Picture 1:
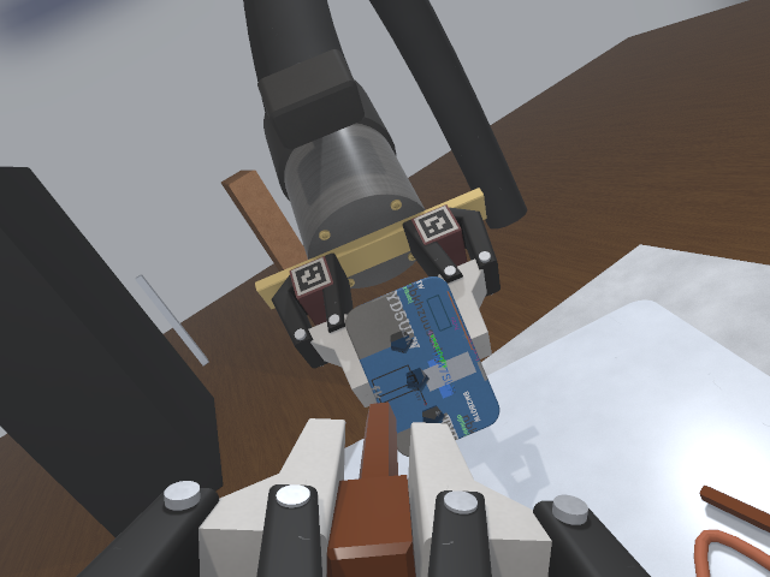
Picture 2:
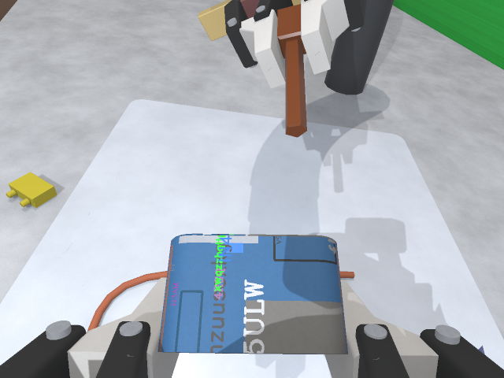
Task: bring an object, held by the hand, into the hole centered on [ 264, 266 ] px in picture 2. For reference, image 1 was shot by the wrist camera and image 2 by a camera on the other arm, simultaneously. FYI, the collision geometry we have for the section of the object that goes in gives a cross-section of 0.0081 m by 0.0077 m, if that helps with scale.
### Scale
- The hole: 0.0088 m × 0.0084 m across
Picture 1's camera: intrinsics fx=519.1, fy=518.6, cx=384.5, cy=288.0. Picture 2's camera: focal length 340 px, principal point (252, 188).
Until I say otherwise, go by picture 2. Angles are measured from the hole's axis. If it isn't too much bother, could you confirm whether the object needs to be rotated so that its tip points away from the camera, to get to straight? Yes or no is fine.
Yes
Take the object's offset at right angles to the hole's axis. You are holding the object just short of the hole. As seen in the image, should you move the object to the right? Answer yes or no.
No
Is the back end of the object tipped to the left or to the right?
right
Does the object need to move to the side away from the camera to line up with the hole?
Yes
